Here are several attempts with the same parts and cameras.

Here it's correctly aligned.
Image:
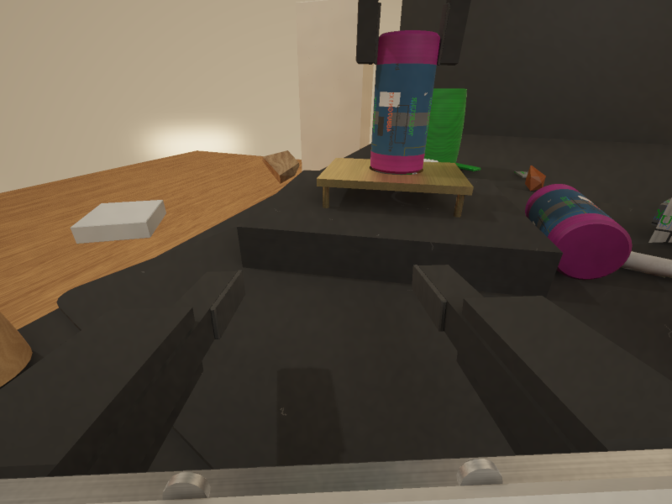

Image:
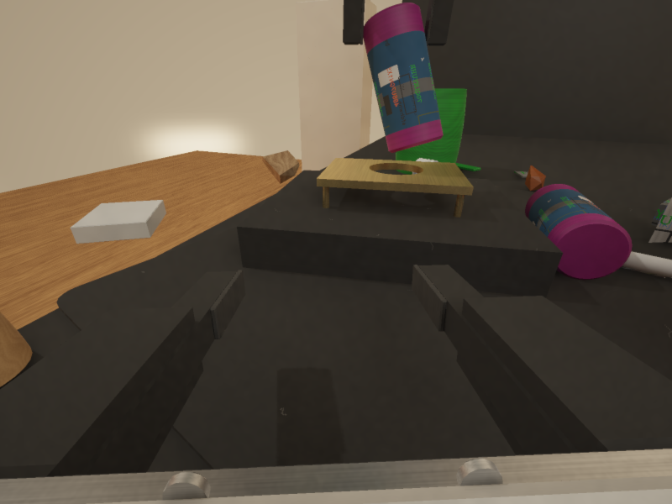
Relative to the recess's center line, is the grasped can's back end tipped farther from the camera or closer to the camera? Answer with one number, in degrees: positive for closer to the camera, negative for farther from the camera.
-9

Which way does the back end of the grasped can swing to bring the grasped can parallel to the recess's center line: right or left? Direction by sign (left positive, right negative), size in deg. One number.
-18

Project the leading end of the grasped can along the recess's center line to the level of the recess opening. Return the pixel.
(413, 169)

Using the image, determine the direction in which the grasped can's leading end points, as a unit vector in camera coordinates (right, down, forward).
[0.27, 0.93, 0.24]

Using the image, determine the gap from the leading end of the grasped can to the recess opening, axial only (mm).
17
